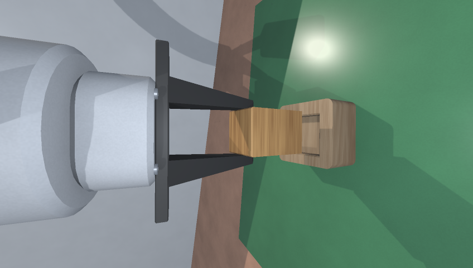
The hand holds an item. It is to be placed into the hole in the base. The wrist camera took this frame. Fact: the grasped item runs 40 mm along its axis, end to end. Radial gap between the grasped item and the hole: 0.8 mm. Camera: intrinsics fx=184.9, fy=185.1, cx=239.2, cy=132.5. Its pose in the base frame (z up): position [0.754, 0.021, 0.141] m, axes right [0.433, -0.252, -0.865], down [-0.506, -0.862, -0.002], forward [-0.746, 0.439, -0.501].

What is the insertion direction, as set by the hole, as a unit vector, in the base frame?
[0.00, 0.00, -1.00]
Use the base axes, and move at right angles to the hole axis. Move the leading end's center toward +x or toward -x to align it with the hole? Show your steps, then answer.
Move toward the bottom of the picture ≈ 1.9 mm, along [-0.50, -0.86, 0.00]
Move away from the viewer ≈ 1.9 mm, along [-0.86, 0.50, 0.00]
x: 1.9 × -0.5 + 1.9 × -0.86 = -2.6 mm
=> -x
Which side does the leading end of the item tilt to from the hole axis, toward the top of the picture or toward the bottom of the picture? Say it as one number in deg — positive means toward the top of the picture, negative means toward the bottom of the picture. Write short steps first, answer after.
Leading end at x=287, y=132
30 mm back along its center line: x=252, y=132
If it were straight, that would be at x=252, y=132
The difference has a component of 0.0 px toward the bottom of the picture
At about 1.57 px/mm, that's 0.0 / 1.57 = 0.0 mm
Its rear end leans asin(0.0 / 30) = 0° that way
=> 0
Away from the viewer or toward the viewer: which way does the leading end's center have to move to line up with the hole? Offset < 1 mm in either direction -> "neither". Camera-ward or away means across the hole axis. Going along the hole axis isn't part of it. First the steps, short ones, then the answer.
Leading end at x=287, y=132, hole at x=302, y=134
Gap along the axis ≈ 17.2 mm
Pushed straight in, it lands at x=304, y=132
Its miss has a component of 1.9 px toward the viewer
Scale that way ≈ 1.04 px/mm
Offset = 1.9 / 1.04 = 1.8 mm
=> away
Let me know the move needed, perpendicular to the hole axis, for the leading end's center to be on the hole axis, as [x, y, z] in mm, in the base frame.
[-2.6, -0.7, 0.0]
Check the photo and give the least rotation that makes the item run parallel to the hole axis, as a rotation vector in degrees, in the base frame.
[0, 0, 0]
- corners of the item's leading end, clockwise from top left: x=275, y=115, x=301, y=112, x=301, y=152, x=275, y=149
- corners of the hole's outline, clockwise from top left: x=288, y=117, x=318, y=114, x=318, y=155, x=288, y=151
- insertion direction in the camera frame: [0.87, 0.00, 0.50]
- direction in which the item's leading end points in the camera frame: [0.86, 0.00, 0.50]
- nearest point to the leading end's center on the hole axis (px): x=285, y=134
